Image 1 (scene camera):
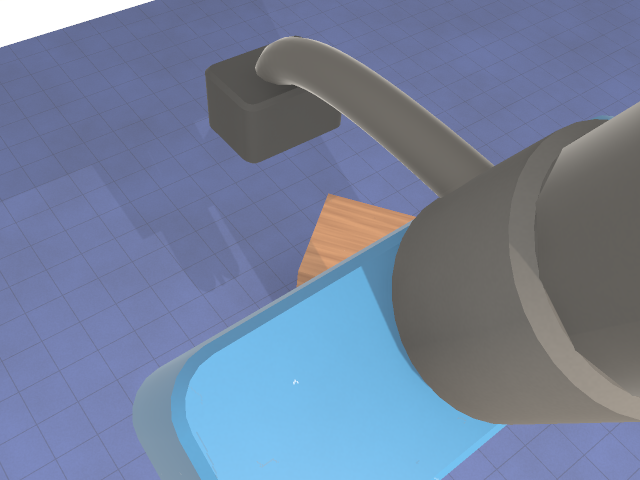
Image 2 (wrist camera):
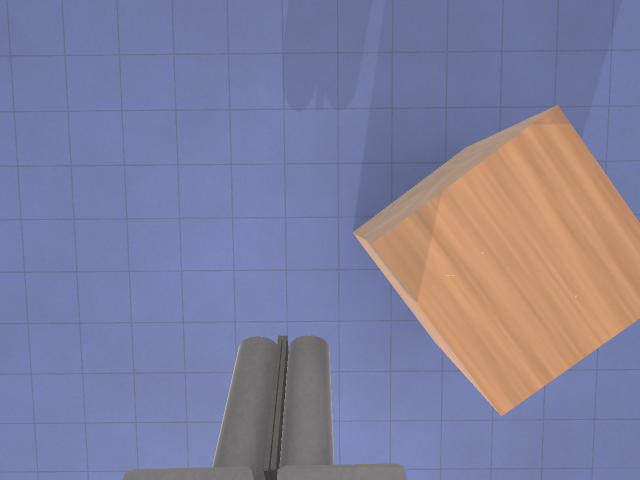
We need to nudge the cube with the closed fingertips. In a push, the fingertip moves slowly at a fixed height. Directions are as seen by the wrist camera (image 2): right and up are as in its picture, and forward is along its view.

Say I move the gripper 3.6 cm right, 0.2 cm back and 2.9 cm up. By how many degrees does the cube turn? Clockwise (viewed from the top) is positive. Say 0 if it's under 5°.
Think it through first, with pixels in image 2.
The push goes from (284, 354) to (429, 241).
In image 2, it goes mostly right.
The center of mass is at (479, 253). Projected to the push's height, it's at (502, 258).
The push's line passes above the center of mass.
Pushing right, above the center of mass, turns it clockwise.
Answer: 22

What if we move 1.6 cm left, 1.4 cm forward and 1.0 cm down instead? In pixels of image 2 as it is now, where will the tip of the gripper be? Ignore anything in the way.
(235, 373)

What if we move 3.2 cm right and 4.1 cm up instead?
(408, 193)
